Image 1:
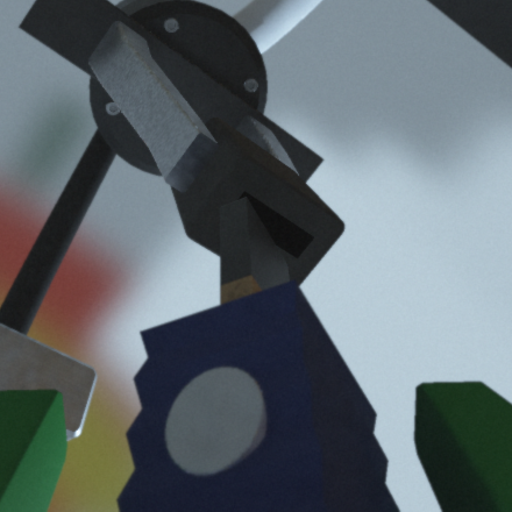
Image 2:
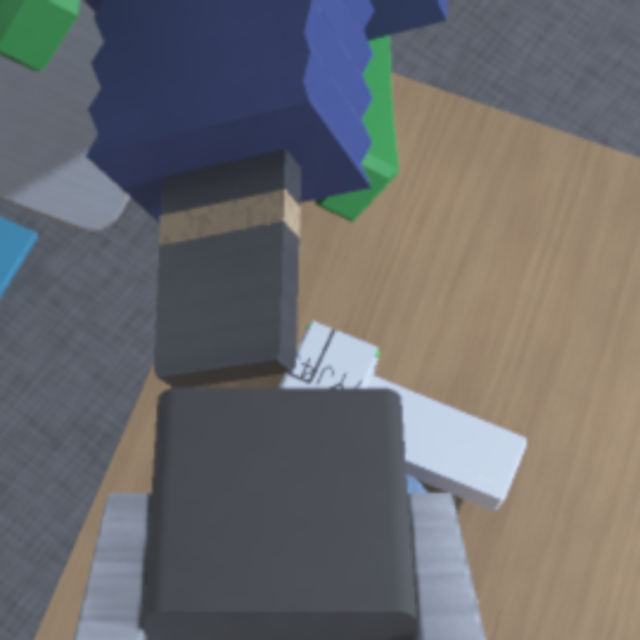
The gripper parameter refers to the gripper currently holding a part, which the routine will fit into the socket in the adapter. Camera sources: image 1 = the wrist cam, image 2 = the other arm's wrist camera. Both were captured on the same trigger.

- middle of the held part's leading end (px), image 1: (254,234)
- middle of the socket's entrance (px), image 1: (271,225)
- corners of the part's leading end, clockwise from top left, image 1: (221,206), (246,196), (285,261), (262,269)
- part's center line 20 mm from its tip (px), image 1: (264,350)
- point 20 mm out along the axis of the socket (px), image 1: (315,290)
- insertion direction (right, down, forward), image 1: [-0.18, -0.32, 0.93]
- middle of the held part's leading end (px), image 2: (224,375)
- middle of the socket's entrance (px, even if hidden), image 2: (279,443)
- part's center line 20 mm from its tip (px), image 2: (230,201)
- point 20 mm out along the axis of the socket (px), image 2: (279,299)
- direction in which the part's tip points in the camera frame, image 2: [-0.03, 0.98, -0.18]
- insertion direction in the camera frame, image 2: [0.00, 0.87, -0.50]
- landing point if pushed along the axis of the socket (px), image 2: (222,438)
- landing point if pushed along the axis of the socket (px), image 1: (241,212)

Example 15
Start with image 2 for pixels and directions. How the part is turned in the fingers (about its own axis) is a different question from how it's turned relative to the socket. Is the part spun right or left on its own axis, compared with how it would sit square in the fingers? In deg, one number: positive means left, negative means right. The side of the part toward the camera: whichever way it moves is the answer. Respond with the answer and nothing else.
-24

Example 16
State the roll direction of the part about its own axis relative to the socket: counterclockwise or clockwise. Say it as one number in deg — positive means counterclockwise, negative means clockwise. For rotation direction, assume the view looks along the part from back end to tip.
-24

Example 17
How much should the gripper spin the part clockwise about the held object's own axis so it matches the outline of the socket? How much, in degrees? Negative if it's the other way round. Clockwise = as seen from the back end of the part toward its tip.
-24

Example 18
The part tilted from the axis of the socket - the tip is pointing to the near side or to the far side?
far side

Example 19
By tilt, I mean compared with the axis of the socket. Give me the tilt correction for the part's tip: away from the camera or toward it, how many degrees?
Toward the camera, 20°

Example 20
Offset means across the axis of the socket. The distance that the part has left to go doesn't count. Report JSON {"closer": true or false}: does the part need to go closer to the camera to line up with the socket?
{"closer": false}

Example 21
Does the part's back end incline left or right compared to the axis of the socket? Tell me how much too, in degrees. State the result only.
1° right

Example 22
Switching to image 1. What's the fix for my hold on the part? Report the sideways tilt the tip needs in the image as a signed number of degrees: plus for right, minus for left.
-11°

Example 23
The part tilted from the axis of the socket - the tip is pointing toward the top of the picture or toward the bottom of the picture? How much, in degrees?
16° up

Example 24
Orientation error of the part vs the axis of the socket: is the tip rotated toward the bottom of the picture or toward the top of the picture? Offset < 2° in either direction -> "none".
up
